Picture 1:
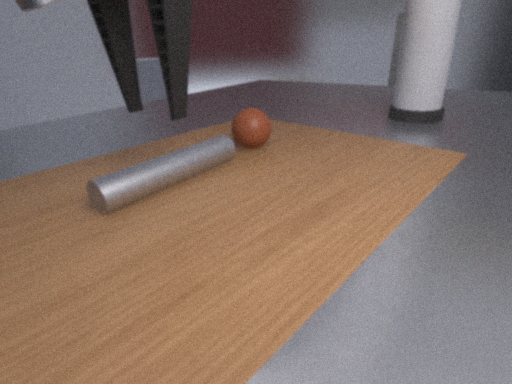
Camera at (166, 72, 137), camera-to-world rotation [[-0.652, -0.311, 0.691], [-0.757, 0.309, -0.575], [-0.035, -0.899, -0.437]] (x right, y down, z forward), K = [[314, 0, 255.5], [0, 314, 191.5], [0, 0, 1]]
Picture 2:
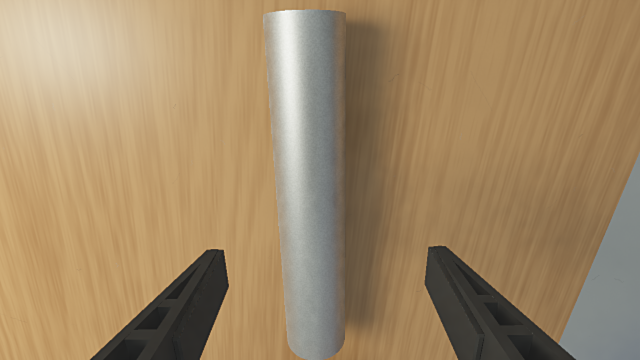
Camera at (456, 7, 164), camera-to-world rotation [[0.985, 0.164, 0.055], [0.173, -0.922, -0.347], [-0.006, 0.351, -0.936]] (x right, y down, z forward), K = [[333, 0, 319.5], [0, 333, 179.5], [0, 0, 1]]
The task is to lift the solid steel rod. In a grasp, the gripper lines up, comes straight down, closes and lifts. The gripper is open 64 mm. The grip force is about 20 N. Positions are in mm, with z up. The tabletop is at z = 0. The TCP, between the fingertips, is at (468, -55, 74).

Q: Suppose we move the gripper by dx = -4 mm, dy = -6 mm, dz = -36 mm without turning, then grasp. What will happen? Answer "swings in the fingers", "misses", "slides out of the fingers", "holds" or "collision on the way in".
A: misses

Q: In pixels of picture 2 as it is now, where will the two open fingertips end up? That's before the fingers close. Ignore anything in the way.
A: (239, 228) and (388, 226)

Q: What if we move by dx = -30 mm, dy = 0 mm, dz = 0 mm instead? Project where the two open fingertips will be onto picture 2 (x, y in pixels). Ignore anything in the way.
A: (132, 253) and (333, 250)

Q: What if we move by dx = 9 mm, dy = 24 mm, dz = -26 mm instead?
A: (273, 175) and (446, 172)

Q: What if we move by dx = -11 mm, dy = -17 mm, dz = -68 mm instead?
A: (238, 215) and (359, 213)

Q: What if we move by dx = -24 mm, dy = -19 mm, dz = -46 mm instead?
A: (198, 234) and (335, 232)

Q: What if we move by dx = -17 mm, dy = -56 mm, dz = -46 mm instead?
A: (209, 300) and (336, 299)

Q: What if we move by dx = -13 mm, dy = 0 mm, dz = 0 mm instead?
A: (185, 261) and (385, 259)
